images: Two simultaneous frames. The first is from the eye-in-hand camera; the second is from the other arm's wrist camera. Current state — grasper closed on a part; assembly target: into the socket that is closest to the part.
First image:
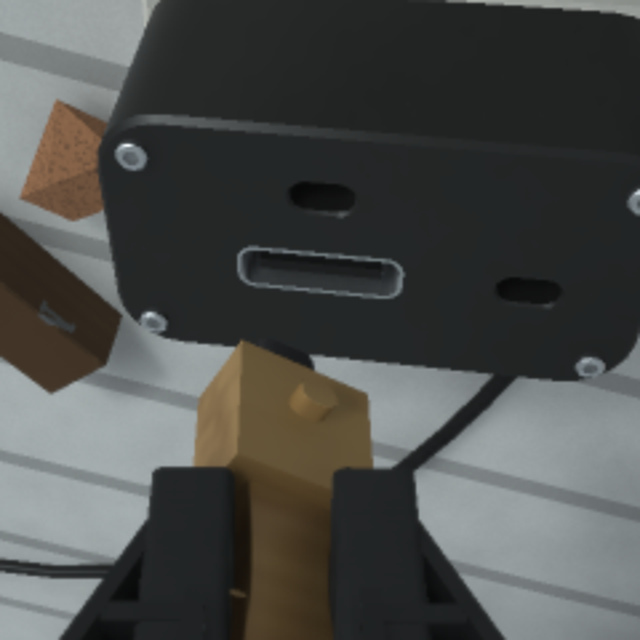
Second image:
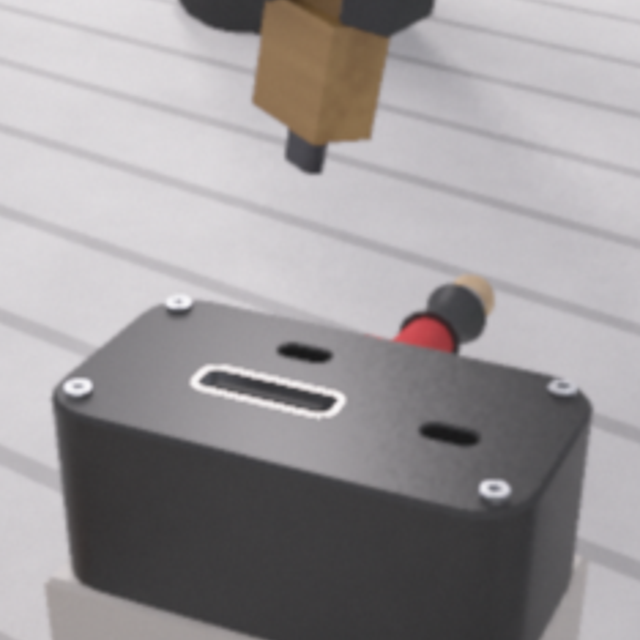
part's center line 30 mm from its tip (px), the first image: (282, 576)
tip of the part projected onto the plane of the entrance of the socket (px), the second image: (303, 347)
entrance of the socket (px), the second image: (304, 352)
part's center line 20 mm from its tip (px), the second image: (327, 22)
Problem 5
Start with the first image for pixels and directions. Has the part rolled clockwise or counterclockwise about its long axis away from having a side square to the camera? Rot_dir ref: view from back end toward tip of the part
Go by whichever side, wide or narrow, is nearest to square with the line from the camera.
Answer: clockwise
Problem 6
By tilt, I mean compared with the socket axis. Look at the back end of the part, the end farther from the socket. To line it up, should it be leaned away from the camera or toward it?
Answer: Away
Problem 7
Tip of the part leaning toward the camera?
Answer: No
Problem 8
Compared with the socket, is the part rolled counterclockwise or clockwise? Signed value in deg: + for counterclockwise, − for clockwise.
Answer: -30
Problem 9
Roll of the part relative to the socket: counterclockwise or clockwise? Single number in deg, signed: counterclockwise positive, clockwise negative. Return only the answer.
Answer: -30
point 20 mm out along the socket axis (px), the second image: (304, 229)
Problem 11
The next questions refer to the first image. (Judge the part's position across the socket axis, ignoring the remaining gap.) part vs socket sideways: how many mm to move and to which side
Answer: 1.1 mm, right
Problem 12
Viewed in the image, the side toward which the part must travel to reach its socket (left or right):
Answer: Right
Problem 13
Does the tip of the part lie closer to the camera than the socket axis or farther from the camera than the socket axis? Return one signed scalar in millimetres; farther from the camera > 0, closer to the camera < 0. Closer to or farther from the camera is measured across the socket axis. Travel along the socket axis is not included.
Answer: -1.4
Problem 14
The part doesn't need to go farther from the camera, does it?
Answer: Yes, it does.
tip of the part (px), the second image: (303, 165)
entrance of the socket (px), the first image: (322, 199)
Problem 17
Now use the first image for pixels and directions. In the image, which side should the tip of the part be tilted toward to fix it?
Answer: Right
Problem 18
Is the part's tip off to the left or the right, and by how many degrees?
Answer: The left, 7°
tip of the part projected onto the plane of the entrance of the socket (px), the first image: (315, 189)
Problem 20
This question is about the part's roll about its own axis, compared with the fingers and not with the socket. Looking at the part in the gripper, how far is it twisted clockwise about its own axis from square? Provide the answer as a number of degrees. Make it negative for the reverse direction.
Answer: 30
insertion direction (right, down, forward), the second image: [-0.01, 0.80, 0.60]
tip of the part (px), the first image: (283, 356)
